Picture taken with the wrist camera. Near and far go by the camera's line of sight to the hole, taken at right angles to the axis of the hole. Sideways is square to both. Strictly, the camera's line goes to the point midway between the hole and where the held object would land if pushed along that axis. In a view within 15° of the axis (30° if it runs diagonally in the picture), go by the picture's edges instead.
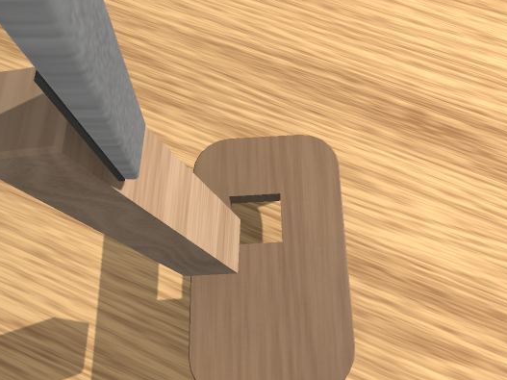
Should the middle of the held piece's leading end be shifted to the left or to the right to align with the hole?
Right
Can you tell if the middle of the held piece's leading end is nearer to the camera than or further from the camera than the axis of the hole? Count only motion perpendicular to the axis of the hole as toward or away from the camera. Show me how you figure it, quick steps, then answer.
Tip at (213, 248), hole at (255, 218)
Gap along the axis ≈ 12.0 mm
Pushed straight in, it lands at (220, 259)
Its miss has a component of 23.3 px nearer to the camera
Scale that way ≈ 2.75 px/mm
Offset = 23.3 / 2.75 = 8.5 mm
Final answer: Nearer
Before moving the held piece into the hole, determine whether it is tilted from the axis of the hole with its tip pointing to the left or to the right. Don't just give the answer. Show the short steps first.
Tip at (213, 248)
50 mm back along its center line: (125, 184)
If it were straight, that would be at (170, 178)
The difference has a component of 44.7 px to the left
At about 4.66 px/mm, that's 44.7 / 4.66 = 9.6 mm
Its top leans asin(9.6 / 50) = 11° that way, so its tip points to the right
Final answer: Right
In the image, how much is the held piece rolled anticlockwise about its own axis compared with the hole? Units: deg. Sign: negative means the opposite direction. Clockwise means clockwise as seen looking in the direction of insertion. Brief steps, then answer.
Across its tip, its midline runs from (212, 272) to (215, 224)
Matched to the hole, that would run from (213, 272) to (213, 224)
So it's rolled about 4° clockwise
Final answer: -4
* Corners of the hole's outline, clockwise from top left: (228, 196), (280, 193), (282, 241), (229, 245)
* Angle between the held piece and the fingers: 12°
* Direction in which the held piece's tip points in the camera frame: [0.20, 0.33, 0.92]
